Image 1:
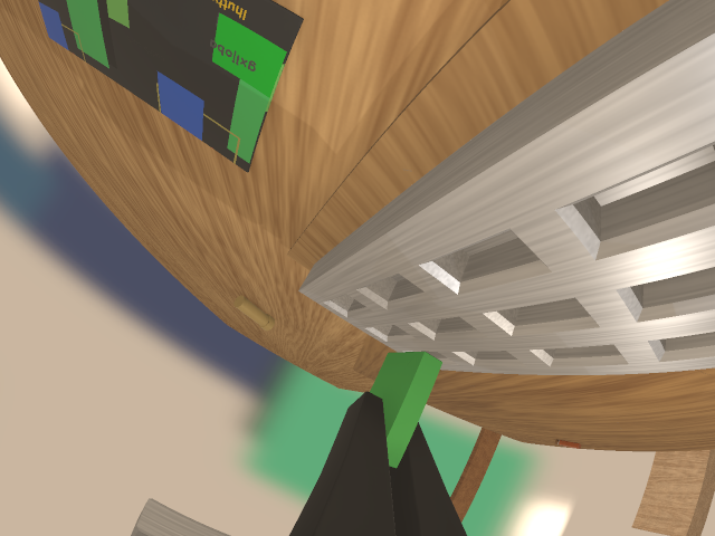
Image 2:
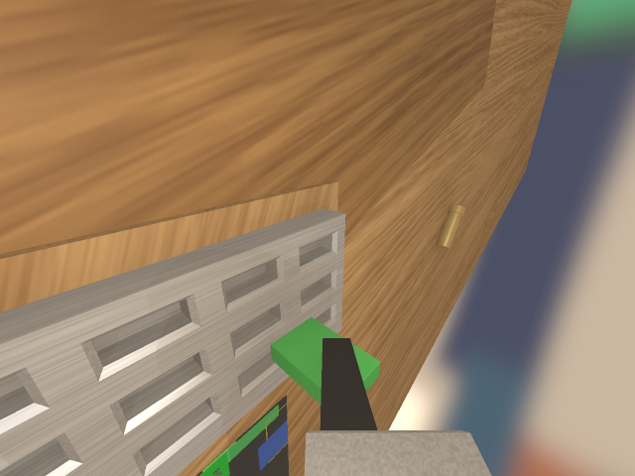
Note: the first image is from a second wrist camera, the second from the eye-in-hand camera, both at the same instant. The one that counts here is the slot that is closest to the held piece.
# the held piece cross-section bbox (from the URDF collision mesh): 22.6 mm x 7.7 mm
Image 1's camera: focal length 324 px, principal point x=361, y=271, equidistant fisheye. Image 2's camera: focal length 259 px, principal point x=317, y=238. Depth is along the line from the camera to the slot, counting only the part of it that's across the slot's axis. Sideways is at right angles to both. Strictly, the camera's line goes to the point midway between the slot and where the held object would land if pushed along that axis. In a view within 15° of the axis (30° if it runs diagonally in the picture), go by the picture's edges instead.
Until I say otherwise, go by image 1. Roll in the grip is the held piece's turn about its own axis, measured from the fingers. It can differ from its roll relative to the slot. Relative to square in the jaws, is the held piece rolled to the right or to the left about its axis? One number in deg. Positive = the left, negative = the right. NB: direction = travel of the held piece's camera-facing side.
0
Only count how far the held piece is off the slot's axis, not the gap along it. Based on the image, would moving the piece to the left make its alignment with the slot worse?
Yes
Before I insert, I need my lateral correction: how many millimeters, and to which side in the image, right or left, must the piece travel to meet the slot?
6.2 mm, right
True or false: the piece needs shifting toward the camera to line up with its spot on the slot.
True
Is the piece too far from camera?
Yes
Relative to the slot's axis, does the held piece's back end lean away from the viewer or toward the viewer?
toward
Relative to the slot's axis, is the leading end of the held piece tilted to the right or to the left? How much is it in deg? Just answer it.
1° left
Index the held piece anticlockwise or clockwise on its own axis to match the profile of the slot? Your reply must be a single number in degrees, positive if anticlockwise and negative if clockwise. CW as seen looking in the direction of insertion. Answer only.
0
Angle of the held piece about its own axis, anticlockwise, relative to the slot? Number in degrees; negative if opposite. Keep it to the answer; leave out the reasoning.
0
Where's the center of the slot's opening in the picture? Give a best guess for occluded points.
x=445, y=330
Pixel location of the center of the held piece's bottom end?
x=413, y=356
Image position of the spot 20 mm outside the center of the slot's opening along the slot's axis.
x=421, y=385
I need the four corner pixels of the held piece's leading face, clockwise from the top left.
x=388, y=352, x=425, y=350, x=442, y=361, x=404, y=361
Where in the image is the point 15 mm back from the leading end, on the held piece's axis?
x=395, y=397
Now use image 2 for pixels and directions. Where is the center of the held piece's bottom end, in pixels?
x=292, y=336
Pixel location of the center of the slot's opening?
x=261, y=327
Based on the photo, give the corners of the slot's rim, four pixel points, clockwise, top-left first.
x=235, y=334, x=282, y=305, x=283, y=321, x=238, y=352
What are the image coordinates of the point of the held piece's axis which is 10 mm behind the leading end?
x=308, y=349
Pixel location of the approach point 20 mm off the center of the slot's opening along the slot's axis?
x=293, y=351
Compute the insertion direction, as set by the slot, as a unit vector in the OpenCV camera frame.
[-0.74, -0.25, 0.62]
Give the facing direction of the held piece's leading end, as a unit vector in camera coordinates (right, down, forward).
[-0.72, -0.26, 0.64]
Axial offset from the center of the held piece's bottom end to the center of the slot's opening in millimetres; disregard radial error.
11.4 mm
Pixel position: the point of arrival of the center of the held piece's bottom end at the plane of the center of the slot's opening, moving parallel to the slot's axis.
x=275, y=324
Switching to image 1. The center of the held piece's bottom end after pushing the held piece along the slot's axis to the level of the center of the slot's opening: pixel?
x=426, y=327
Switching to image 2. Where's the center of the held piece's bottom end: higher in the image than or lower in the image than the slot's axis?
higher
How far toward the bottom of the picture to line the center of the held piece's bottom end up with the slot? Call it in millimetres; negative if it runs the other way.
+4.2
